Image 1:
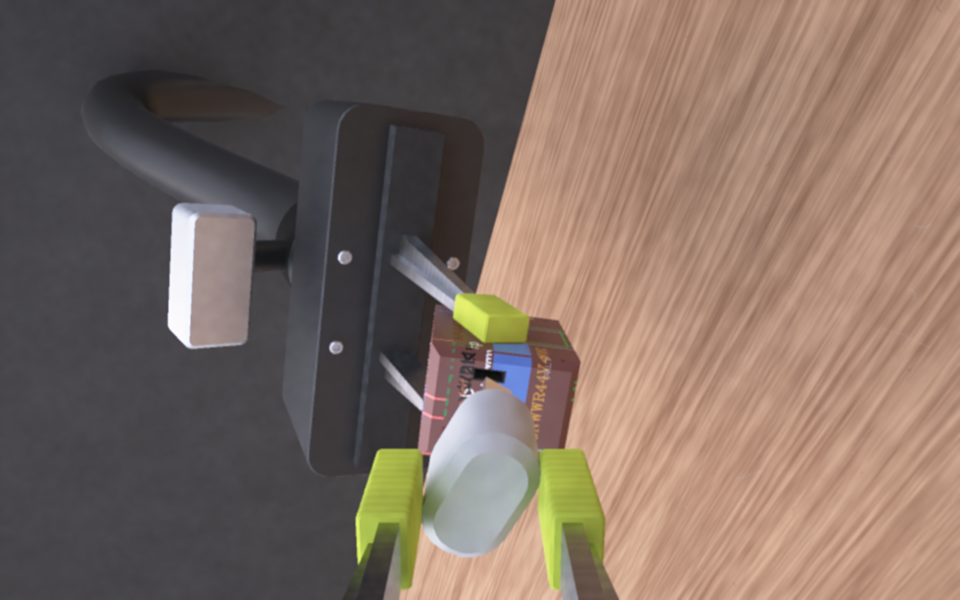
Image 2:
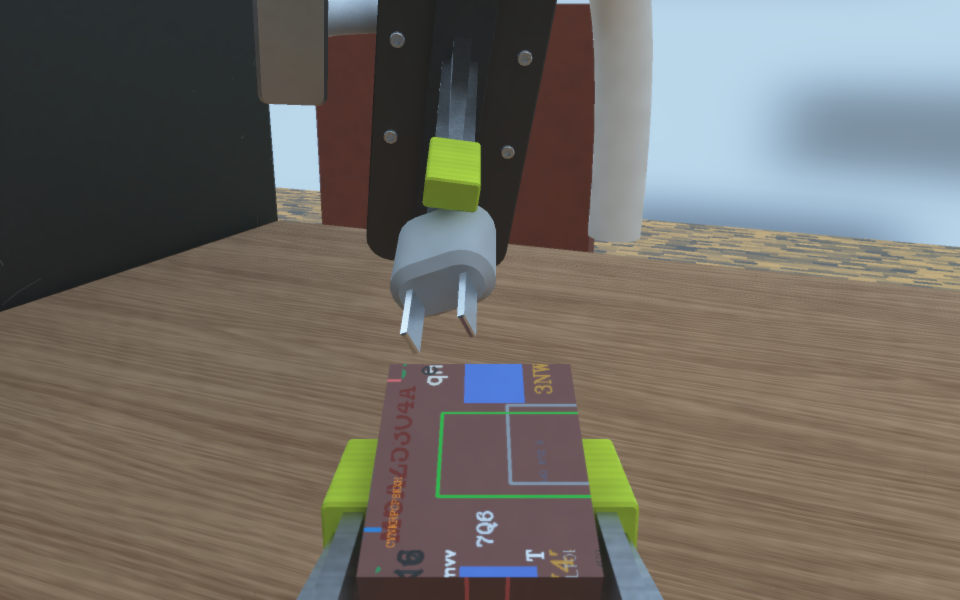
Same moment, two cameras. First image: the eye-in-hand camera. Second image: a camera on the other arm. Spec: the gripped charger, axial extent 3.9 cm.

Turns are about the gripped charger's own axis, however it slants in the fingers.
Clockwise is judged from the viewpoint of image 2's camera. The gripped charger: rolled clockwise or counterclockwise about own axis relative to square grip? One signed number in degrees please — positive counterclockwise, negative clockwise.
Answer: 30
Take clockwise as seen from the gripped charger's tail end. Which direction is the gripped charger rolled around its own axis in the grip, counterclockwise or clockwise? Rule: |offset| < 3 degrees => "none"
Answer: Clockwise
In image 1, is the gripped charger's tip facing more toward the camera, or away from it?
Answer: Away
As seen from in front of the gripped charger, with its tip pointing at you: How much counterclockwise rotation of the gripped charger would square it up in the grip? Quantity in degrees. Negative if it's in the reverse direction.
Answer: -30
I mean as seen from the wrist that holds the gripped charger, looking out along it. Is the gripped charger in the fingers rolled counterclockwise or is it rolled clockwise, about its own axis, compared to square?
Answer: Clockwise
